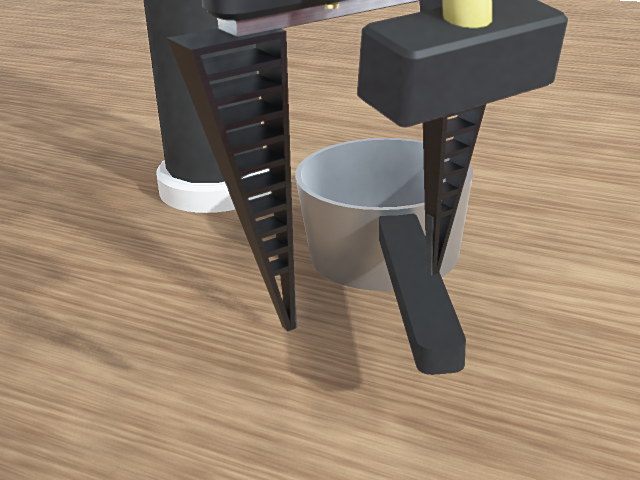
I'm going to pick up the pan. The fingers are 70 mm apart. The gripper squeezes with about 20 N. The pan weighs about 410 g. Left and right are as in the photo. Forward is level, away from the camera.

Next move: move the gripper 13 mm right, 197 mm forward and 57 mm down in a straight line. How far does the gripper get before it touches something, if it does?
About 84 mm
